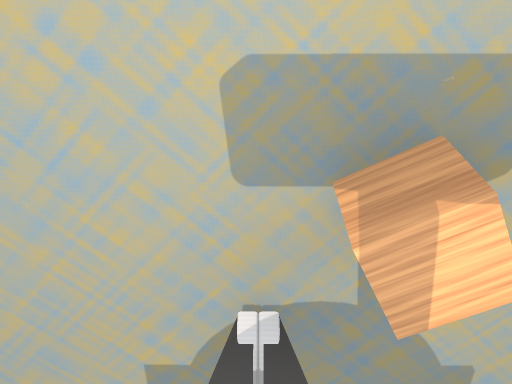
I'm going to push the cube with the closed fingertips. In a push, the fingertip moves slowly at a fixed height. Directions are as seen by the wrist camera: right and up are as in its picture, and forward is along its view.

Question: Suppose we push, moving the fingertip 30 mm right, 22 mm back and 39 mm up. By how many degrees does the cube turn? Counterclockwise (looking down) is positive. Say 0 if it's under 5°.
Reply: -27
